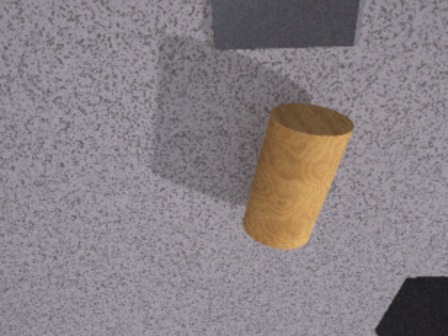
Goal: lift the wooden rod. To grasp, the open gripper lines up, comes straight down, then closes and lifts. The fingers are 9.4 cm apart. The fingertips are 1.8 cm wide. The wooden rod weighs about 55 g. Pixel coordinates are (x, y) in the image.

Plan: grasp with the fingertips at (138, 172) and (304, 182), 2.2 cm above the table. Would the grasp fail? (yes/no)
yes
